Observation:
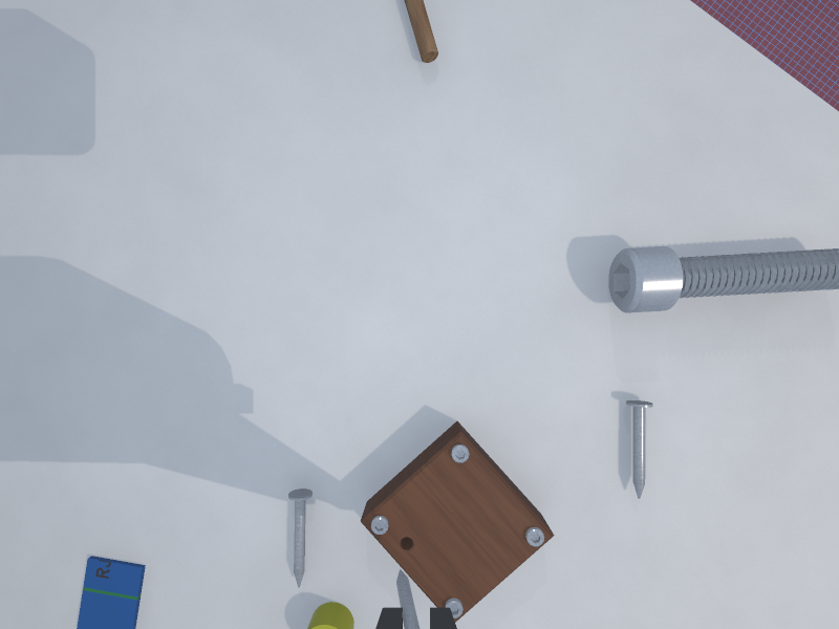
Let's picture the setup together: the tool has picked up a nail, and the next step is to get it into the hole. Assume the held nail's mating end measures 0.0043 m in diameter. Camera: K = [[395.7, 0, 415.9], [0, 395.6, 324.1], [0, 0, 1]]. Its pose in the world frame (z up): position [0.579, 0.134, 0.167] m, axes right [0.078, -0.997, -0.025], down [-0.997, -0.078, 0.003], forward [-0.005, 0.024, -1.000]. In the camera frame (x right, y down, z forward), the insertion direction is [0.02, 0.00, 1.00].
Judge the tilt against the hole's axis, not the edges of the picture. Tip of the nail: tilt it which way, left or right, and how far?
11° to the right
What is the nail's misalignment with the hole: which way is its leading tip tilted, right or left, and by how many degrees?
Left, 11 degrees
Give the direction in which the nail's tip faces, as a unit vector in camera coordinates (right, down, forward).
[-0.16, 0.00, 0.99]
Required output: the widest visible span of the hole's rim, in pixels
13 px
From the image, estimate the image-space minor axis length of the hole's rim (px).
13 px
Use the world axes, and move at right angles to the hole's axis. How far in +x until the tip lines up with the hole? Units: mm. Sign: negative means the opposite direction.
5
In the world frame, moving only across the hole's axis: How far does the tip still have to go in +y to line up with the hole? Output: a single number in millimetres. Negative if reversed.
-1
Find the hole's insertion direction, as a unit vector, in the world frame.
[0.00, 0.00, -1.00]
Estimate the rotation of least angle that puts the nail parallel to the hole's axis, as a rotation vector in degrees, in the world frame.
[-11, -1, 0]
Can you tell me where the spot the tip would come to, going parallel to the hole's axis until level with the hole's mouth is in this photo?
[401, 556]
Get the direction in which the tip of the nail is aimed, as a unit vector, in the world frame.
[-0.02, 0.19, -0.98]
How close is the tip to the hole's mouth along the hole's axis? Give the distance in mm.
8 mm
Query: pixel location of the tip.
[400, 570]
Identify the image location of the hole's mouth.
[406, 544]
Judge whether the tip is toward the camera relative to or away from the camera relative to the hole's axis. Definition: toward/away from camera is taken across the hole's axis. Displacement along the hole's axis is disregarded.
Away
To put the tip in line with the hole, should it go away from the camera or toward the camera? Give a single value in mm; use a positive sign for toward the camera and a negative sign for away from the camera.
5
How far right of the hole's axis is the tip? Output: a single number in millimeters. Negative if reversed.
-1
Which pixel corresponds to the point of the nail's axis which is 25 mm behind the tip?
[410, 622]
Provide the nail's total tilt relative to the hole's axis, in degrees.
11°
